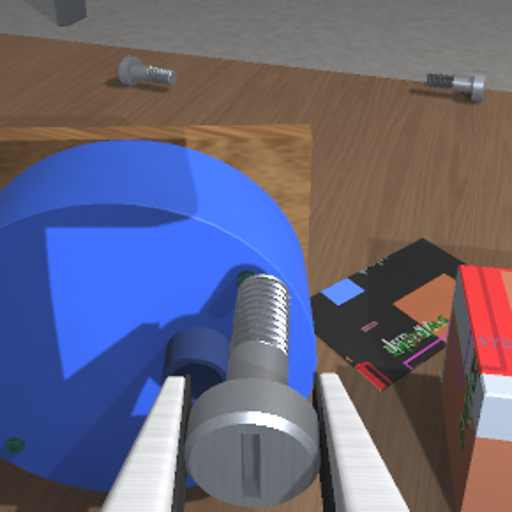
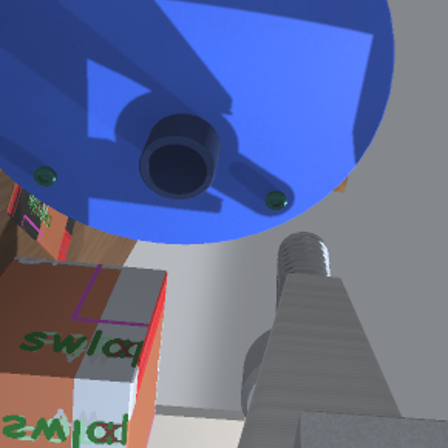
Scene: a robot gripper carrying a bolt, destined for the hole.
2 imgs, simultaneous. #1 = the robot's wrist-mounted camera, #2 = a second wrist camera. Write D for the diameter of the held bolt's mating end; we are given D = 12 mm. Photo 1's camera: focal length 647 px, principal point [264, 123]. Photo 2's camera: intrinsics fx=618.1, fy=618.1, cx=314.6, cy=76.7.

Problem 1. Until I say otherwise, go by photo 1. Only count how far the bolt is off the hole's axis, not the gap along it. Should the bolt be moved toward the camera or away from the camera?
away from the camera
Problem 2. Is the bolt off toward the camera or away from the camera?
toward the camera
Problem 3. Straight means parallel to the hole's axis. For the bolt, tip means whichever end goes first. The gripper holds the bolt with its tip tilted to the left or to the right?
The tip is tilted to the right.
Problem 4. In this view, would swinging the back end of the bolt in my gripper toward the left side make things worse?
Yes
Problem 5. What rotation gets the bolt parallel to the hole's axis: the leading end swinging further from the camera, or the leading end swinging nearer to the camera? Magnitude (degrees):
0 degrees
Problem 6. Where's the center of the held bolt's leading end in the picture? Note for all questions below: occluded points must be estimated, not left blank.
[263, 293]
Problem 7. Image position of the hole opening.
[196, 383]
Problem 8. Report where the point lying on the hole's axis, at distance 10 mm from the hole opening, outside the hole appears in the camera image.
[193, 417]
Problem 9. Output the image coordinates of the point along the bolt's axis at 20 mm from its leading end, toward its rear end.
[258, 362]
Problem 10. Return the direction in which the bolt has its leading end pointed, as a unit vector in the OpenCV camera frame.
[0.05, -0.43, 0.90]
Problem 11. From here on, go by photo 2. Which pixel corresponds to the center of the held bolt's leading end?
[302, 251]
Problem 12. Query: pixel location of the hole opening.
[177, 169]
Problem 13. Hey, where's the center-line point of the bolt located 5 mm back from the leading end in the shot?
[303, 265]
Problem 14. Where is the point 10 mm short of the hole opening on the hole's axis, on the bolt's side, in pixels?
[168, 196]
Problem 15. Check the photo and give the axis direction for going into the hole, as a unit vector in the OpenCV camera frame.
[-0.03, -0.43, 0.90]
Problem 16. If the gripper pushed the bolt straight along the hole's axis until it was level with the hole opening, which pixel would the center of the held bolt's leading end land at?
[302, 241]
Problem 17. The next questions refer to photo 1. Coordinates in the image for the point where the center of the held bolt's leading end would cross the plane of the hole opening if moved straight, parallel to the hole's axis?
[263, 283]
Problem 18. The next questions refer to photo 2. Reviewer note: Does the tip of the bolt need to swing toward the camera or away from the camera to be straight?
The tip needs to swing 4° toward the camera.
